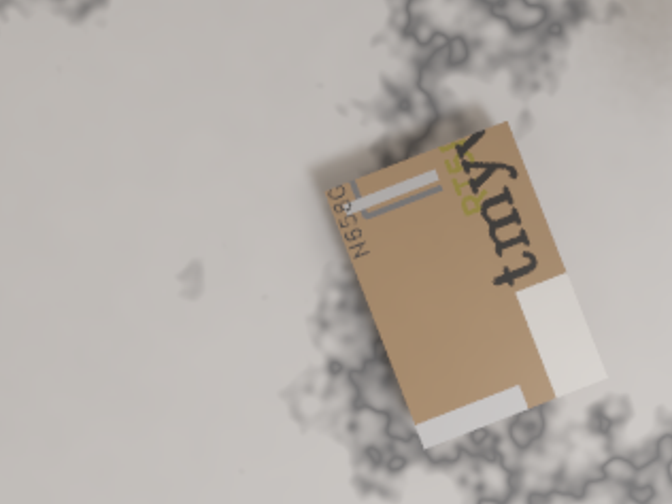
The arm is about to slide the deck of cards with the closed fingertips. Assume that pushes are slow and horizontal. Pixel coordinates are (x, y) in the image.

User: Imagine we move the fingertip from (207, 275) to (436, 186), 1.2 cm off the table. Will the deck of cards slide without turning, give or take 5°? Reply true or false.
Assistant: false
